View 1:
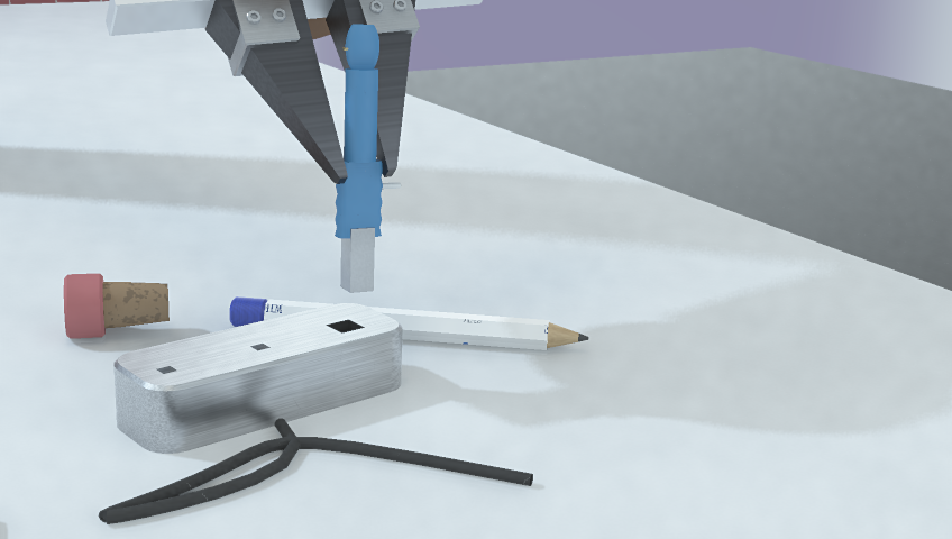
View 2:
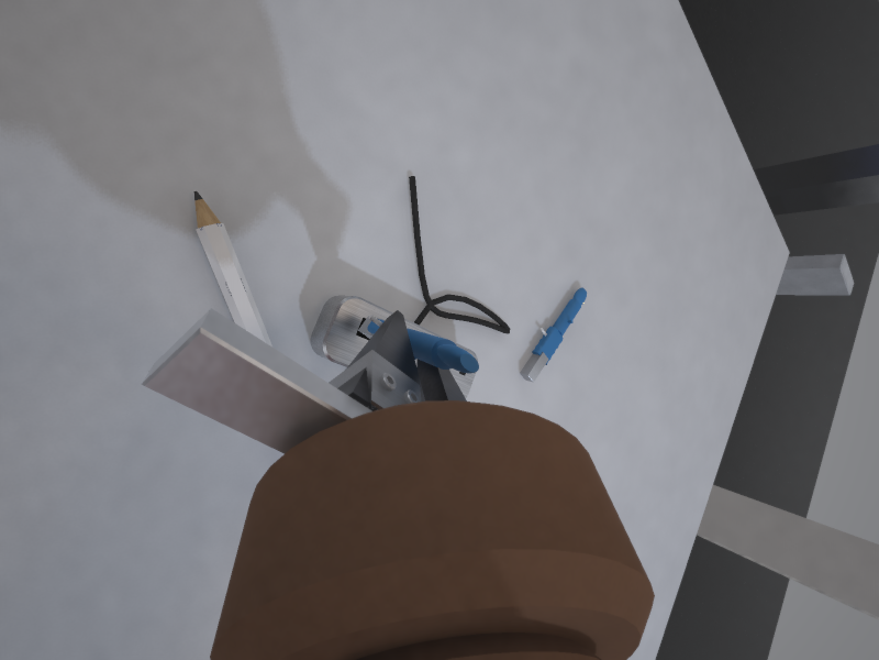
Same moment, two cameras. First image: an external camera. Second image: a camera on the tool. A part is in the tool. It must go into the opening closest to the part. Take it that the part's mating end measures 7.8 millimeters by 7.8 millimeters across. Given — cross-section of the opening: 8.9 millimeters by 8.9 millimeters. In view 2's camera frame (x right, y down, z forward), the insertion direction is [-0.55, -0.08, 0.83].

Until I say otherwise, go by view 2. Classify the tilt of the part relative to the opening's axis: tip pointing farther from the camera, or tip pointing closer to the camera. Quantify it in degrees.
farther, 4 degrees

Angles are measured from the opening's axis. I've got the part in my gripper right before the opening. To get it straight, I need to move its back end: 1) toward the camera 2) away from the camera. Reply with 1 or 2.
2

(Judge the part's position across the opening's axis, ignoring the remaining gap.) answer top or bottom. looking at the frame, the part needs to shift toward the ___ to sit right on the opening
bottom

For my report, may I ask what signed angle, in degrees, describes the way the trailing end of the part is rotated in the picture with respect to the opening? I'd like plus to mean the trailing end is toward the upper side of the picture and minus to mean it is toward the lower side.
-3°

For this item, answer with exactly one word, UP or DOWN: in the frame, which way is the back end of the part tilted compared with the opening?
DOWN

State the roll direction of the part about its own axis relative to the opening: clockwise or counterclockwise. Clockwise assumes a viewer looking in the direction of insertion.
clockwise

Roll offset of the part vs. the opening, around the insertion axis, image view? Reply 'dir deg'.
cw 13

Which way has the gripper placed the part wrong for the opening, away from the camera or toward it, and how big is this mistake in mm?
Toward the camera, 4.1 mm.

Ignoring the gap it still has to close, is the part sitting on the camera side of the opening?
Yes
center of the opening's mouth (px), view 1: (345, 326)
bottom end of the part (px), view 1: (356, 289)
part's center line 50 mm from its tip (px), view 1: (360, 128)
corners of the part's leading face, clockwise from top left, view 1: (340, 287), (363, 285), (373, 291), (350, 293)
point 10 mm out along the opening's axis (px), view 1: (345, 295)
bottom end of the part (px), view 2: (369, 327)
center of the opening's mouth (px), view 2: (367, 329)
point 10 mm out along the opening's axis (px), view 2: (376, 331)
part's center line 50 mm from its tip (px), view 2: (419, 345)
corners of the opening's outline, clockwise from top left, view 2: (363, 317), (379, 324), (372, 341), (355, 335)
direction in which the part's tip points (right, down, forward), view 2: [-0.48, -0.12, 0.87]
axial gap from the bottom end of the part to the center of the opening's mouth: 11.3 mm
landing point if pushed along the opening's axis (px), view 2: (359, 326)
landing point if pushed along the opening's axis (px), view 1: (356, 323)

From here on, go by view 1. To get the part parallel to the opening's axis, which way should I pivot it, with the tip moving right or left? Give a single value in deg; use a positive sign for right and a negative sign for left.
1

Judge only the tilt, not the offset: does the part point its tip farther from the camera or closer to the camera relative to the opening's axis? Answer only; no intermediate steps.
closer
